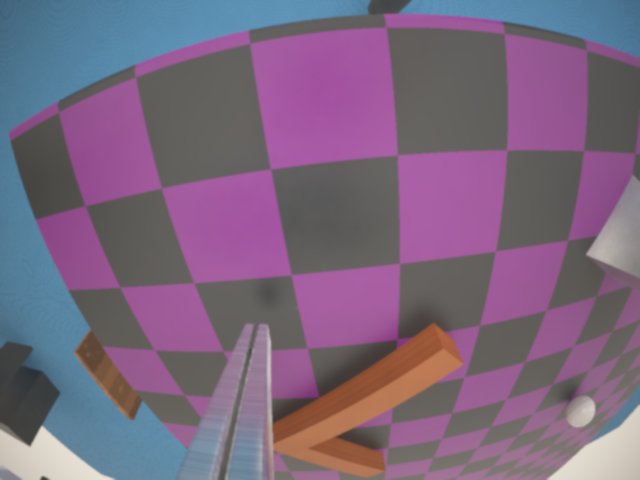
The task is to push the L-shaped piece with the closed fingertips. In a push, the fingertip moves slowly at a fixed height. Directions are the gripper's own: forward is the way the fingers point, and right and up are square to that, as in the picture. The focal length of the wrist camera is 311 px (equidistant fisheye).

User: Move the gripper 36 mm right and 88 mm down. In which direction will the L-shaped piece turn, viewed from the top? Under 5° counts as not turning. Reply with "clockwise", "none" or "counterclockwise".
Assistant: none

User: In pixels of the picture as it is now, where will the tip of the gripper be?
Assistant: (334, 426)

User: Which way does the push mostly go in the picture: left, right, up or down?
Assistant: down

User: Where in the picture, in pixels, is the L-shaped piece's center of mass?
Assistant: (345, 428)

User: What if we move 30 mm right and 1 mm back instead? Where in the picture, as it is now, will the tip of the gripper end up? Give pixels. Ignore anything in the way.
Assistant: (326, 335)

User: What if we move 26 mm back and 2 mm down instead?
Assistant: (249, 380)

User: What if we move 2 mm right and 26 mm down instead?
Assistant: (268, 368)

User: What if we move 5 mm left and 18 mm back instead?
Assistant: (240, 363)

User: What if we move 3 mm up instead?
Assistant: (257, 328)
